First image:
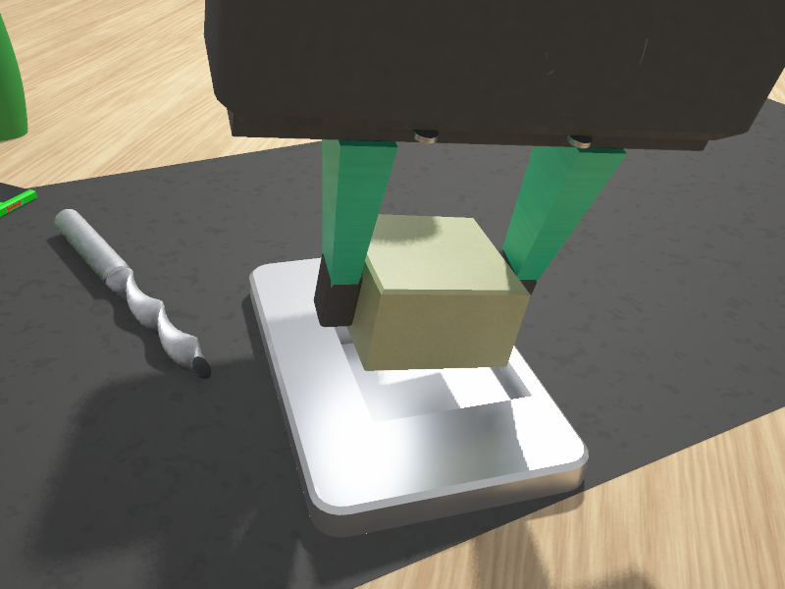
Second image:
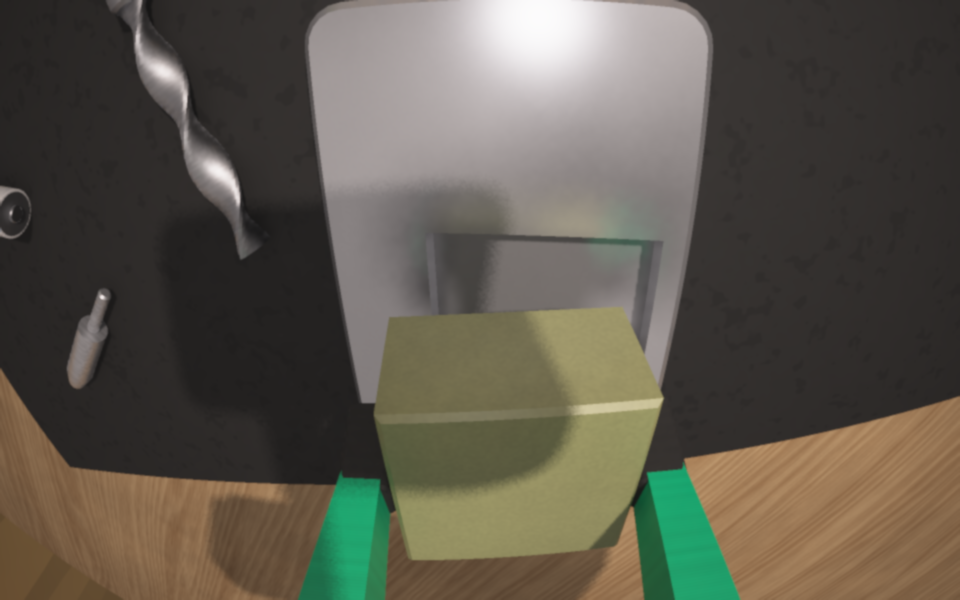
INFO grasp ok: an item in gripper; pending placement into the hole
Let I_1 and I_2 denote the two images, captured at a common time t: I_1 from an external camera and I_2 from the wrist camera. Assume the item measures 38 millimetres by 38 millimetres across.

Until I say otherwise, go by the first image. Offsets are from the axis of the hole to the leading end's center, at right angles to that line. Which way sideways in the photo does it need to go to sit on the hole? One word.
right

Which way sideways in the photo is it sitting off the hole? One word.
left

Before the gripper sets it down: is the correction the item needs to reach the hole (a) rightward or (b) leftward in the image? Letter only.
a

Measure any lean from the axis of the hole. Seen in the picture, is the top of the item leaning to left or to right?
right

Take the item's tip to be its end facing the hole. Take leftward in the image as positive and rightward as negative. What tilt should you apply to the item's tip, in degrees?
-9°

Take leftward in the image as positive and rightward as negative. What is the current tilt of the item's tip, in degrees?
9°

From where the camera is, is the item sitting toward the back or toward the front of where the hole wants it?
front

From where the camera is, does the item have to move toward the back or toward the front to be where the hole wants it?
back
